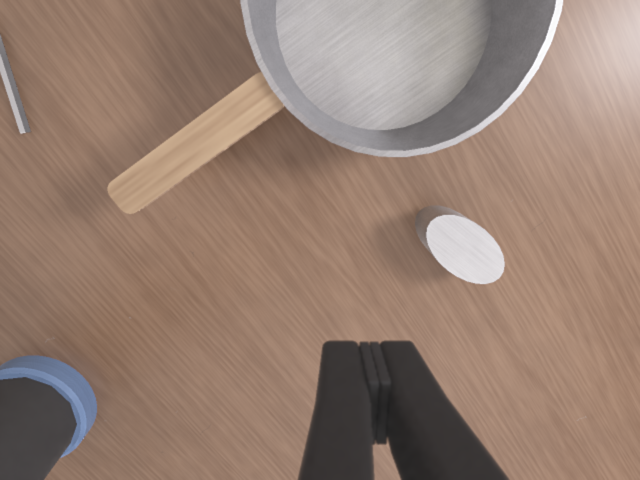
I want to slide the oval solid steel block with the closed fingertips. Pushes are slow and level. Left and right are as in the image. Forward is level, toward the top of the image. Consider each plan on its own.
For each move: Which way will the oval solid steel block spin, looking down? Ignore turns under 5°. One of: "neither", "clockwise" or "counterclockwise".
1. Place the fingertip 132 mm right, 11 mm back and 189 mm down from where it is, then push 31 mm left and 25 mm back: clockwise
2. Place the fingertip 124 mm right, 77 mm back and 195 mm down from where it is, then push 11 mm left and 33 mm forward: counterclockwise
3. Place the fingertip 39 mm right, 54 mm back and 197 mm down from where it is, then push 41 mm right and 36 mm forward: clockwise
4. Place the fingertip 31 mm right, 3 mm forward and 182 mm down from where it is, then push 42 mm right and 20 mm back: neither
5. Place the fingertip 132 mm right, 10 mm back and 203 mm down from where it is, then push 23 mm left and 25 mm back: clockwise
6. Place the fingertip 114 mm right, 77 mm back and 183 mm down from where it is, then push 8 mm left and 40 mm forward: counterclockwise
